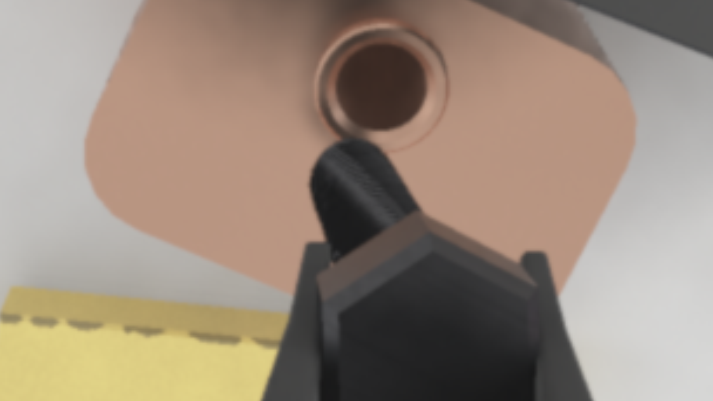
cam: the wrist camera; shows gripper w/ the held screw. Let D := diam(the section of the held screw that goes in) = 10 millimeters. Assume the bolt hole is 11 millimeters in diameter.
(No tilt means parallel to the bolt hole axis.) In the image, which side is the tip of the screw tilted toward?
Left
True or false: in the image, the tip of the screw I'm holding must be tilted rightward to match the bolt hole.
True
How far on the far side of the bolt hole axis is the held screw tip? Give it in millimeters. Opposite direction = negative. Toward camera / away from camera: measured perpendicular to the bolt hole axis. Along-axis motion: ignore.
+7.3
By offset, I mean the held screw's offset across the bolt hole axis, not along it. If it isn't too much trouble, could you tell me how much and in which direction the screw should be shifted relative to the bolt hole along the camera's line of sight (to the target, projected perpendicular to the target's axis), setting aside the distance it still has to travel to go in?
7.3 mm toward the camera
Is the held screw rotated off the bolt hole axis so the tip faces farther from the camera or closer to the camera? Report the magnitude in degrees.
Farther, 11 degrees
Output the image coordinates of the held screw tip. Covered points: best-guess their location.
[352, 180]
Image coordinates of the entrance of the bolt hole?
[382, 90]
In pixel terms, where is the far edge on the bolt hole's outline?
[385, 134]
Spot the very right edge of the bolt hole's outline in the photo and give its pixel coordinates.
[428, 86]
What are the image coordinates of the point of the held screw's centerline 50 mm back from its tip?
[409, 307]
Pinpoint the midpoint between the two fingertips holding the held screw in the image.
[423, 291]
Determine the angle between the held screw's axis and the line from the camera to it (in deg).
13 degrees
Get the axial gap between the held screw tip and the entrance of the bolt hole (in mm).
8.4 mm
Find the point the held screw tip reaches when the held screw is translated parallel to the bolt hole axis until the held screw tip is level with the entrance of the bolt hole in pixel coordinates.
[350, 152]
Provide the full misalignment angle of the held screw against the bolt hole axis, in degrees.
12 degrees
